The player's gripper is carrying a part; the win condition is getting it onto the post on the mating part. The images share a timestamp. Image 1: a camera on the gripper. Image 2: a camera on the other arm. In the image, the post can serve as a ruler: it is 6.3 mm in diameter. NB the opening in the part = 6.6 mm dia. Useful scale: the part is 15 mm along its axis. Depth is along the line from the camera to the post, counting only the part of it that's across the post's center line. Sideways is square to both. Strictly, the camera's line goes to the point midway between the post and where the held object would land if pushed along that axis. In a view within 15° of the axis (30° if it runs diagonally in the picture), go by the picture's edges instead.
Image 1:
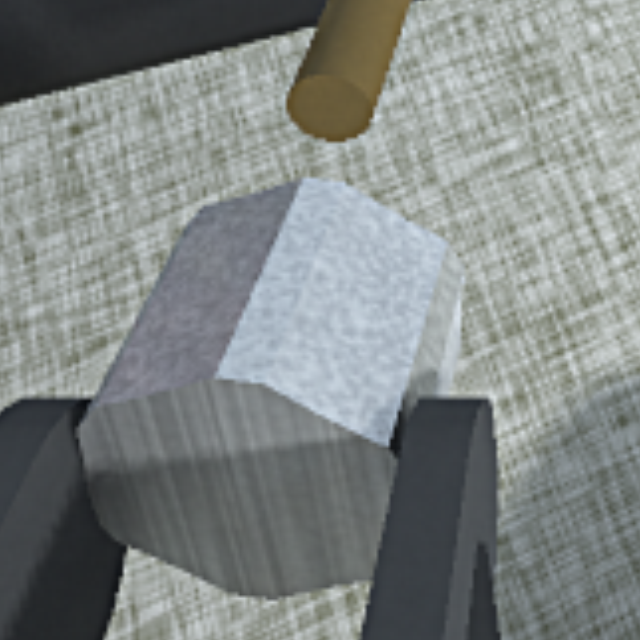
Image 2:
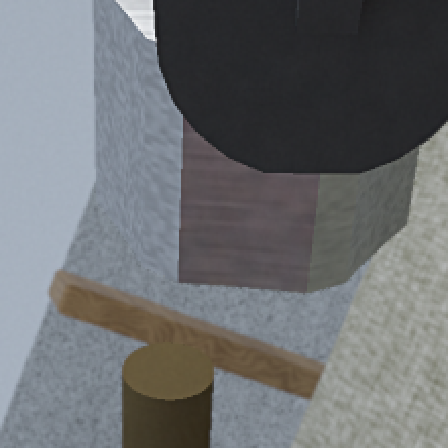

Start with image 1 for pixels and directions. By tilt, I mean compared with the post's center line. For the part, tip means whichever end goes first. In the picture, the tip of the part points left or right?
right

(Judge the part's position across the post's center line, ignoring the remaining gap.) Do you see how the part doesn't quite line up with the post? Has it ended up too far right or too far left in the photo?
It's ended up too far right.

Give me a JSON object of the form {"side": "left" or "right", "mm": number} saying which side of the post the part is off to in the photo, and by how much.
{"side": "right", "mm": 3.8}

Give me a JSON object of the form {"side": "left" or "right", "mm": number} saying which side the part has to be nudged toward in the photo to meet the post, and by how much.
{"side": "left", "mm": 3.8}

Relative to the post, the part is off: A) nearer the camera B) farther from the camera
B

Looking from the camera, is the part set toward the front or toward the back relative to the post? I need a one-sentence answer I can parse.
It is set toward the back.
